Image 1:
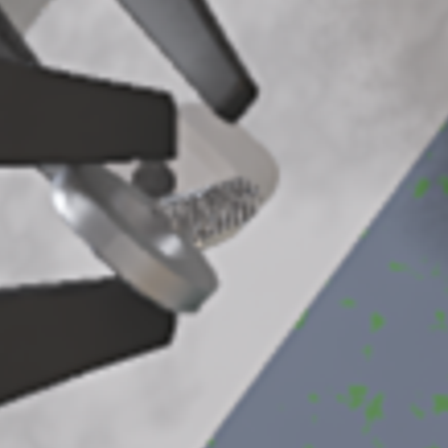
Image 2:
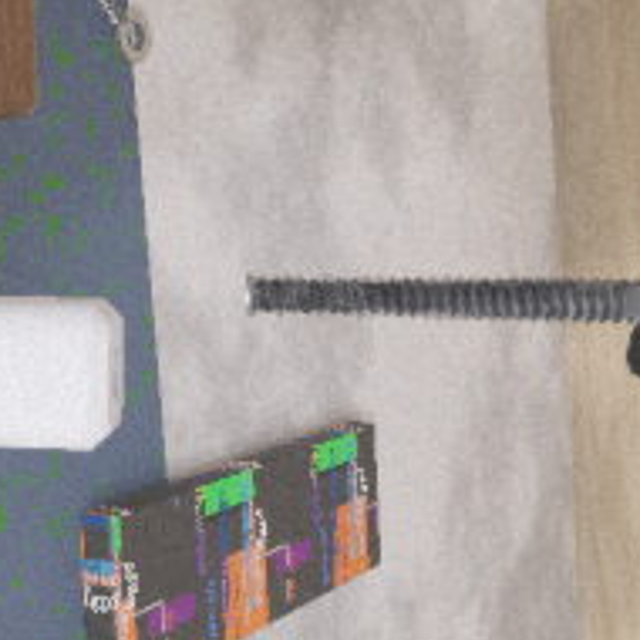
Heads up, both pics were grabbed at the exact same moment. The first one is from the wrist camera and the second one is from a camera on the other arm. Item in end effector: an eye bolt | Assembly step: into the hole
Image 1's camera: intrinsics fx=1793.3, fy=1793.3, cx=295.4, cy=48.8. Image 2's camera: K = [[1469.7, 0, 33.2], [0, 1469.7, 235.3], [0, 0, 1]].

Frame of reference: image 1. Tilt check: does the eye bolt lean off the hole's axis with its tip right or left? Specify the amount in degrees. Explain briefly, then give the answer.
Tip at [240, 199]
30 mm back along its center line: [160, 227]
If it were straight, that would be at [160, 227]
The difference has a component of 0.0 px right
At about 13.86 px/mm, that's 0.0 / 13.86 = 0.0 mm
Its back end leans asin(0.0 / 30) = 0° that way
So: 0°

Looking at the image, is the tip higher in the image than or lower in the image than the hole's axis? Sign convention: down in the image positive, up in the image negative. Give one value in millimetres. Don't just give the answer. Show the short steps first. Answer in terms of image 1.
Tip at [240, 199], hole at [153, 182]
Gap along the axis ≈ 10.4 mm
Pushed straight in, it lands at [261, 192]
Its miss has a component of 8.8 px down in the image
Scale that way ≈ 10.76 px/mm
Offset = 8.8 / 10.76 = 0.8 mm
So: 0.8

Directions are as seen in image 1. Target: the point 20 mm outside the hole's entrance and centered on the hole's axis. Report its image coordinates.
[96, 196]

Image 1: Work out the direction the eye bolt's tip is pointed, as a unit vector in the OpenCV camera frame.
[0.16, 0.02, 0.99]

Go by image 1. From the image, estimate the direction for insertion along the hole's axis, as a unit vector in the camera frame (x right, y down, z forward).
[0.16, 0.02, 0.99]

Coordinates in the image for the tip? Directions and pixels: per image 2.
[246, 295]

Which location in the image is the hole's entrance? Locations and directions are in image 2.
[115, 372]

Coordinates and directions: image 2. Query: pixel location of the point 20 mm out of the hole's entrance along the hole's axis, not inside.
[363, 378]

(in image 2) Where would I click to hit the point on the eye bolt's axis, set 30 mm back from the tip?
[609, 300]

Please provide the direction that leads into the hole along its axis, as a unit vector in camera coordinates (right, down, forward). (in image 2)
[-0.99, -0.01, 0.17]

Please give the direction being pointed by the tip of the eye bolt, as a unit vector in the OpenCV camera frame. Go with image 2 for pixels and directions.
[-0.99, -0.01, 0.17]

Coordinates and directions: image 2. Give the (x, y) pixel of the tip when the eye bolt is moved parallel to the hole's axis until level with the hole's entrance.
[126, 293]
